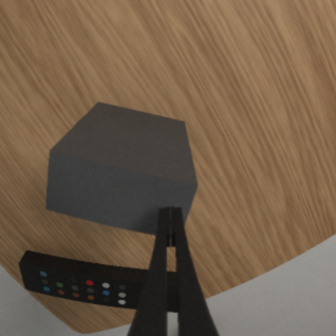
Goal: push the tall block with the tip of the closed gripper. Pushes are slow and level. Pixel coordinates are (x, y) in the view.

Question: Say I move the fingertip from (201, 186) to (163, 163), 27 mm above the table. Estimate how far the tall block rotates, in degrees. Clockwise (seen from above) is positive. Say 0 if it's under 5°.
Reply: 0
